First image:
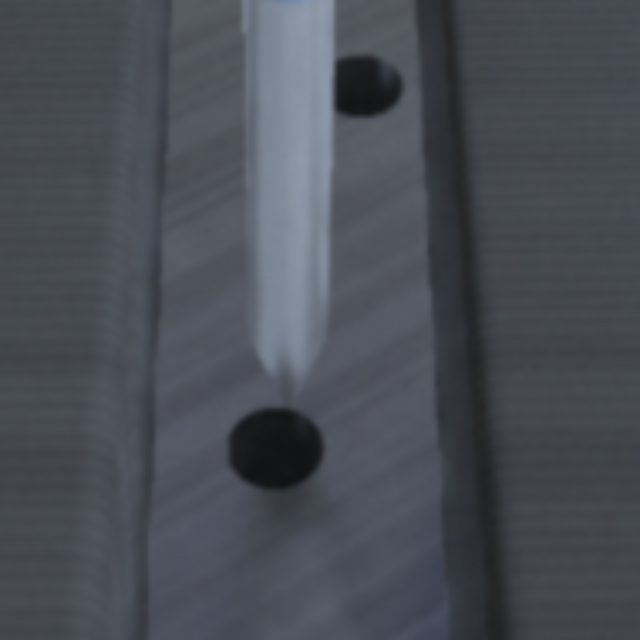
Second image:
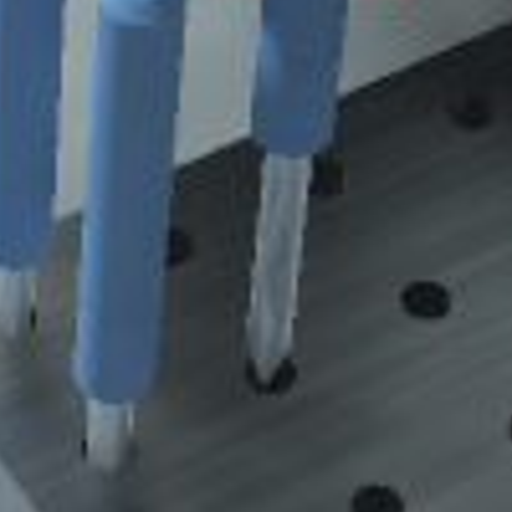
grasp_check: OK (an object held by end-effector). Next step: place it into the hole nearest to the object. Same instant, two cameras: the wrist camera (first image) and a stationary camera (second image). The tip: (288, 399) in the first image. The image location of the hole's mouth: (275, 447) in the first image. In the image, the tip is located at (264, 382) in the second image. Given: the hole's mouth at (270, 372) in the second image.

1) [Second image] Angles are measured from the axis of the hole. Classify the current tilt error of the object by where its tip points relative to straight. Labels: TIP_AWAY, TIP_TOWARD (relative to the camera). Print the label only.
TIP_TOWARD
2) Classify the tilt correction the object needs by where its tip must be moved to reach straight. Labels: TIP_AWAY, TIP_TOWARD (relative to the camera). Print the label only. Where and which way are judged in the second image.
TIP_AWAY
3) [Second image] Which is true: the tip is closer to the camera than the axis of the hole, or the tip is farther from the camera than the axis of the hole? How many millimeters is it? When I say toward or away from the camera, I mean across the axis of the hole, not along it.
Closer, 2.6 mm
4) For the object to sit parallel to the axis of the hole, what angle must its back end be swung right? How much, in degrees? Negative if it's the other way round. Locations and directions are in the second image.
1
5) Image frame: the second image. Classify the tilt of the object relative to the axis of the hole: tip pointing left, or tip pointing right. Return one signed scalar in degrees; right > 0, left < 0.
1
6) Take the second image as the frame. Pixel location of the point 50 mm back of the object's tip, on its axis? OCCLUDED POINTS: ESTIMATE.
(297, 69)
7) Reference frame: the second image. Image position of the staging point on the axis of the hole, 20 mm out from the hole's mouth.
(284, 262)
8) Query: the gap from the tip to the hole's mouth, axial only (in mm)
1.4 mm
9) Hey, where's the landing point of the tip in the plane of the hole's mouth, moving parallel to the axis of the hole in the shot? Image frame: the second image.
(263, 389)
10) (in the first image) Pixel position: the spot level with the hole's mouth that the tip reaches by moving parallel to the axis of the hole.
(288, 413)
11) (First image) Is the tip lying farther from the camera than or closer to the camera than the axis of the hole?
Farther
